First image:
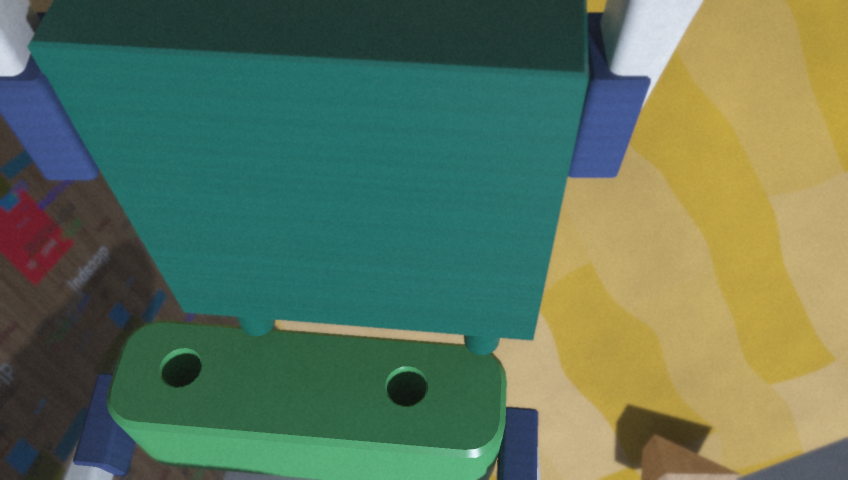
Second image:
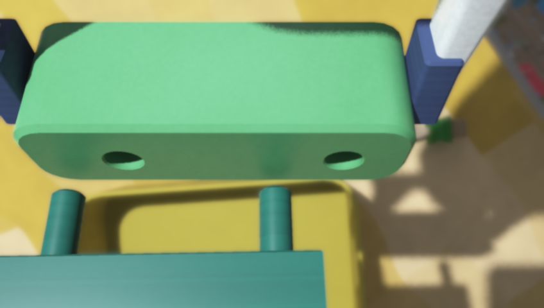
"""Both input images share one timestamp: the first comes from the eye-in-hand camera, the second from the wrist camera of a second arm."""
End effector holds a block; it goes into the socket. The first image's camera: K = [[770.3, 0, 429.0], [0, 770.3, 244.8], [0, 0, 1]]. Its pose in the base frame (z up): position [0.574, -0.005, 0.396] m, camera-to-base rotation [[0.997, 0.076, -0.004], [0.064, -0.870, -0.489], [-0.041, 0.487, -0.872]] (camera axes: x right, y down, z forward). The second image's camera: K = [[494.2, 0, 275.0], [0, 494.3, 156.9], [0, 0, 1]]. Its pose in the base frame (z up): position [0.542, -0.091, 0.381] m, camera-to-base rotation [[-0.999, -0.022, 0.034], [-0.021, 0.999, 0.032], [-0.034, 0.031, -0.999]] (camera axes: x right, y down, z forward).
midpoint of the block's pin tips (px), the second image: (172, 191)
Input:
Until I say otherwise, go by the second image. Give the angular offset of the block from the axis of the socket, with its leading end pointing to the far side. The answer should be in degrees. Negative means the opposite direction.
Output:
-1
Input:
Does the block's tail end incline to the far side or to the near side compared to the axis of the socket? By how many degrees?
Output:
far side, 1°
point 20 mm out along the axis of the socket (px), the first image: (272, 323)
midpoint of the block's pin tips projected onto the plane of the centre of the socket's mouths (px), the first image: (369, 336)
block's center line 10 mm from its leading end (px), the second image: (168, 244)
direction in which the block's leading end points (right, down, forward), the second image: [-0.02, -0.90, 0.43]
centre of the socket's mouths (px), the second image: (233, 160)
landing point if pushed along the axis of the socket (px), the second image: (173, 180)
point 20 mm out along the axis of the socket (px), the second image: (228, 277)
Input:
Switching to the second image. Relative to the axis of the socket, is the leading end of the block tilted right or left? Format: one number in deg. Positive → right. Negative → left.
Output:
-1
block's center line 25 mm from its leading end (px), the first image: (354, 250)
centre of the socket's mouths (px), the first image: (292, 377)
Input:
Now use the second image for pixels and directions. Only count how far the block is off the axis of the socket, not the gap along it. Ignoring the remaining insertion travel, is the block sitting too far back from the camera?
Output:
Yes.
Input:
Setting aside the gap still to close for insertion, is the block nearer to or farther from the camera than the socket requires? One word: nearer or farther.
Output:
farther
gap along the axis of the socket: 0.0023 m
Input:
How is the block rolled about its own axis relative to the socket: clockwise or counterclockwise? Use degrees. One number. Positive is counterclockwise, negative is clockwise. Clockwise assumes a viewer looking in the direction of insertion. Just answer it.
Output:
-1
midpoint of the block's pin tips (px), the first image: (369, 331)
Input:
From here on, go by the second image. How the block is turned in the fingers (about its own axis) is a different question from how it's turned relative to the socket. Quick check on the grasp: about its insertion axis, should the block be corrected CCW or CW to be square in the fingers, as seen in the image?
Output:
CCW
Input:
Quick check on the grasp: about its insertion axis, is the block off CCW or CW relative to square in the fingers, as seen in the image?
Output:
CW
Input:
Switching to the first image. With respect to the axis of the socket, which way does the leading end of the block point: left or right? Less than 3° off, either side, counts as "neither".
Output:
neither
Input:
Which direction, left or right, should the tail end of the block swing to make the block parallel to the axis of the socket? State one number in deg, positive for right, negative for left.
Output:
1
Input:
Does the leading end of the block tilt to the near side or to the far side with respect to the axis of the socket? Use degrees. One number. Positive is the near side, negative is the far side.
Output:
2
